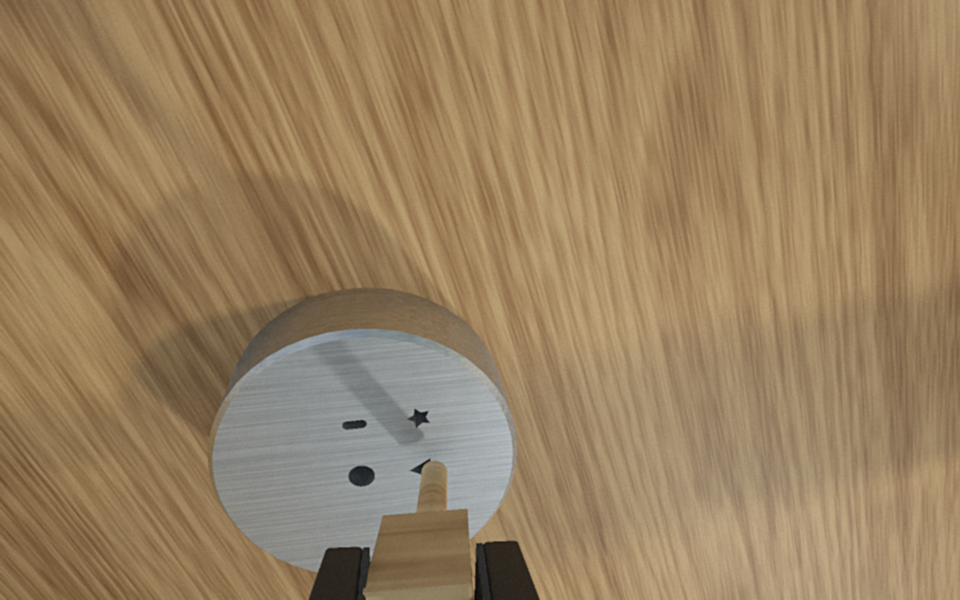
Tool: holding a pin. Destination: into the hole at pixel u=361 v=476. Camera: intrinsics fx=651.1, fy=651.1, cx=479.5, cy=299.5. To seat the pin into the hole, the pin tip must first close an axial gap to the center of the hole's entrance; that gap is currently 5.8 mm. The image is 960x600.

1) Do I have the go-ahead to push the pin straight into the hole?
Not yet. Tilt the pin's rear end 5 deg right and 19 deg away from the camera, pivoting on its tip. Move the pin 19.6 mm left and 4.3 mm away from the camera. Then push it straight in.
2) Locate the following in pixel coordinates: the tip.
(434, 473)
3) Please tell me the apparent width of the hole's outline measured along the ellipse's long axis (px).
27 px
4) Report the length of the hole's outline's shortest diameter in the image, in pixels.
21 px
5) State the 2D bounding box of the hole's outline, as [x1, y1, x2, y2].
[348, 465, 375, 486]
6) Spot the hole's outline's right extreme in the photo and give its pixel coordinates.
(375, 475)
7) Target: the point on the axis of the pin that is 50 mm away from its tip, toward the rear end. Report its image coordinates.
(427, 566)
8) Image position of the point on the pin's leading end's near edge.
(435, 460)
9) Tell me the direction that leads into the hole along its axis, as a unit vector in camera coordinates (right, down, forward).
[-0.13, -0.41, 0.90]
